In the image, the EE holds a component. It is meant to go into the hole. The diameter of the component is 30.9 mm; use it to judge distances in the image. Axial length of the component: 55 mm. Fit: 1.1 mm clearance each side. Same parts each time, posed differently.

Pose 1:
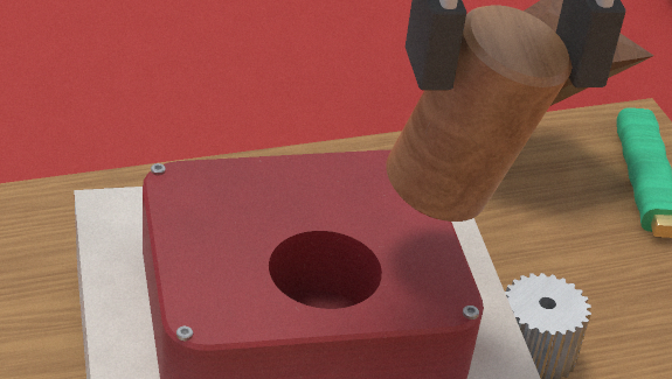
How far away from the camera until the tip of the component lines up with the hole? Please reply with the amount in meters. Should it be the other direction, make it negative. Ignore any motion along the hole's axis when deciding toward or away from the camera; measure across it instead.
-0.0154
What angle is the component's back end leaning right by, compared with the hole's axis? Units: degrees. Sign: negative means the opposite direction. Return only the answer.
16

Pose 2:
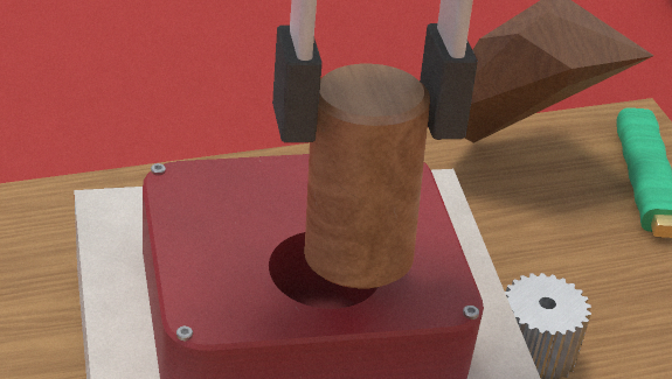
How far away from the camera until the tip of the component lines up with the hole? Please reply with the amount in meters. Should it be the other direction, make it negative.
0.0034
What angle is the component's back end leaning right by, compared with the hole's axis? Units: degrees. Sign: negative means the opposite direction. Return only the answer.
-3

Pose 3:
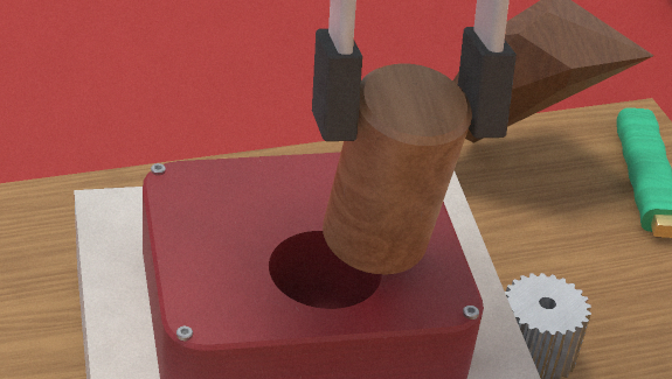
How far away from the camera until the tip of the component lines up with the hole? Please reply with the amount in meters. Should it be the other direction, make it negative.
-0.0082
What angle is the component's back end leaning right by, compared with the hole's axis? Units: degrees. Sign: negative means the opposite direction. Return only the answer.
5

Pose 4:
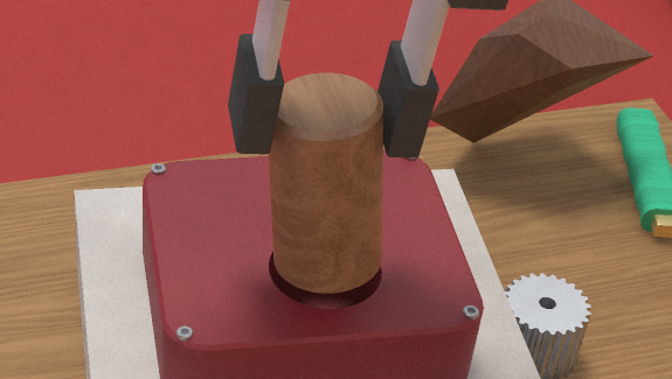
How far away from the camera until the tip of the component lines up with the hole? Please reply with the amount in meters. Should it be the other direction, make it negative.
0.0020
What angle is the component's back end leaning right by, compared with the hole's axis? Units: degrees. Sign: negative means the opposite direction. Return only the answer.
-6

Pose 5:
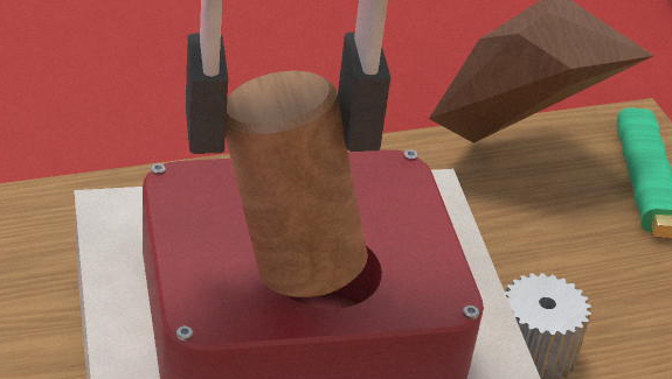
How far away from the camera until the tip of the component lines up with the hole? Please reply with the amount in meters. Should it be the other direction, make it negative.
0.0097
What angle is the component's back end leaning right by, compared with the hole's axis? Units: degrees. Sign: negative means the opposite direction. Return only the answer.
-15

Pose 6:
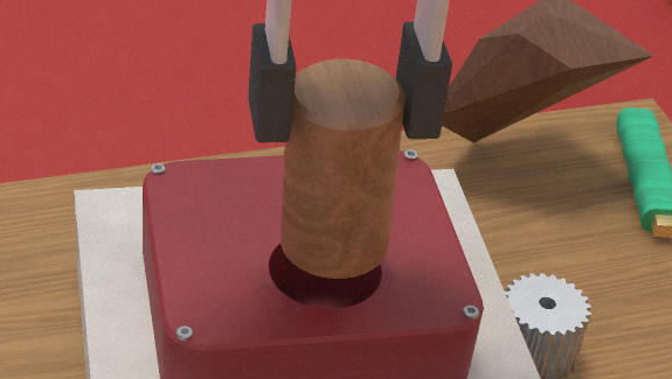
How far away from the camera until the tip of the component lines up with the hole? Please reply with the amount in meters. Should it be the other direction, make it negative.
-0.0011
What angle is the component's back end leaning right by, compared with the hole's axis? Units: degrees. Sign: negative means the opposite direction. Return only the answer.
-2

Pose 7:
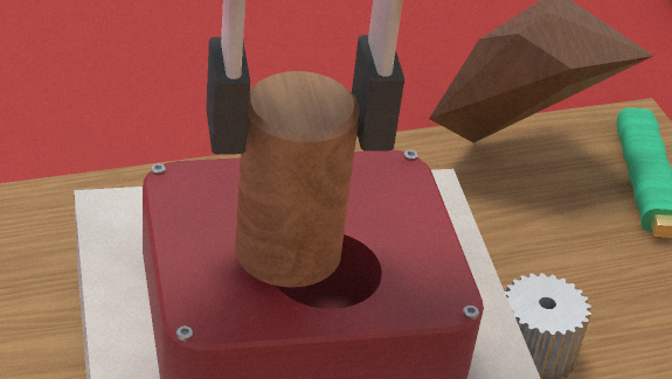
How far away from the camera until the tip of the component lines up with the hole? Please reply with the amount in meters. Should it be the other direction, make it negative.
-0.0024
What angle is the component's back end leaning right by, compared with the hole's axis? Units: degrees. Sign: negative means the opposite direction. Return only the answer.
0

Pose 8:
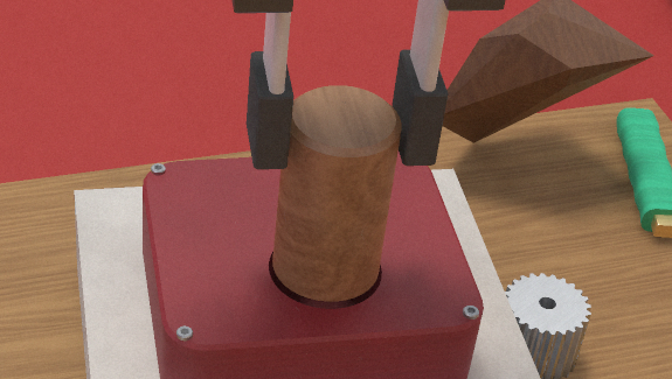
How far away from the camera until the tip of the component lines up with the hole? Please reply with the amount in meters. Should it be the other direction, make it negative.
0.0000
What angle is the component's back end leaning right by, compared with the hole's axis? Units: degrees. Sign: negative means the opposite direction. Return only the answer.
0
